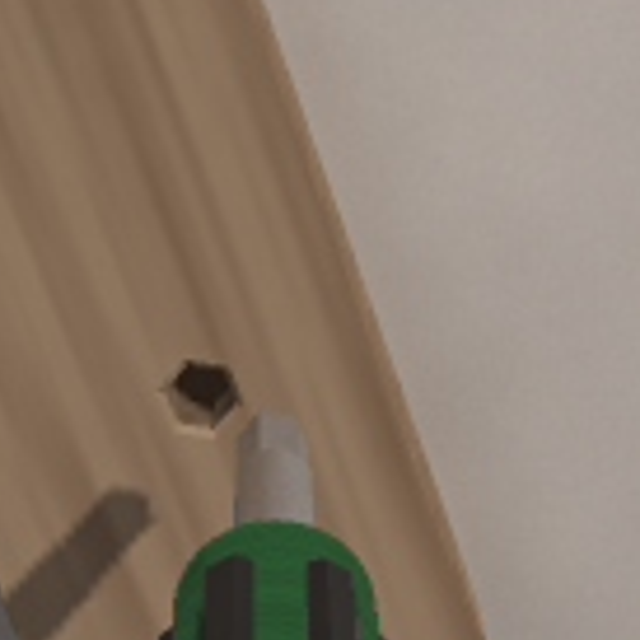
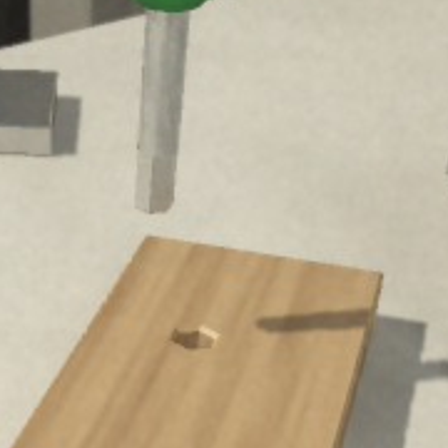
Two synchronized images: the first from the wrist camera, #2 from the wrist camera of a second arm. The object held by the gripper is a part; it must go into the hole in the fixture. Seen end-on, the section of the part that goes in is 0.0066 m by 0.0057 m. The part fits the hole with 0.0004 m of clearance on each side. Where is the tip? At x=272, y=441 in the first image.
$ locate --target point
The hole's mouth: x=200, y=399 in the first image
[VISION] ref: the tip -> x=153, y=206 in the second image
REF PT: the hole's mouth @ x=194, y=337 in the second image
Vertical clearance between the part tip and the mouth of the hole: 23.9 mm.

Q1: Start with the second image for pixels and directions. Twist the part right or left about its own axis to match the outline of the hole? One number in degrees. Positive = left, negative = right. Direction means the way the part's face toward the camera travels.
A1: 0
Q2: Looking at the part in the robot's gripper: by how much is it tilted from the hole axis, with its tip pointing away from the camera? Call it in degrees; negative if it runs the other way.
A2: 0
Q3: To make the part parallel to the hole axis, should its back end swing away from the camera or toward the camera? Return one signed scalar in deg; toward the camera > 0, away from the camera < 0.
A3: 0
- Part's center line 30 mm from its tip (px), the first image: x=274, y=581
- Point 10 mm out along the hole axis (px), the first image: x=197, y=435
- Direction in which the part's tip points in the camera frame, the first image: [0.01, -0.44, 0.90]
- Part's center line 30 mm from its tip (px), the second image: x=167, y=21
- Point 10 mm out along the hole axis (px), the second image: x=199, y=285
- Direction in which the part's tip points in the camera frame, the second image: [-0.01, 0.82, 0.57]
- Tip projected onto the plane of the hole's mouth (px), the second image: x=144, y=334
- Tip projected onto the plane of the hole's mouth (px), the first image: x=271, y=354
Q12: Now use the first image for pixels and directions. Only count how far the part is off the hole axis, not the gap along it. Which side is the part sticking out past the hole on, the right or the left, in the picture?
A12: right
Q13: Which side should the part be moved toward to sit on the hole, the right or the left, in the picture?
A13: left
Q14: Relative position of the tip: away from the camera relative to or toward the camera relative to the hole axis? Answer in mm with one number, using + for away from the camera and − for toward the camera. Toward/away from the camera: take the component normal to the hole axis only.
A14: -5.1
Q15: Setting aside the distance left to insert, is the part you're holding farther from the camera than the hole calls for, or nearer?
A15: Nearer
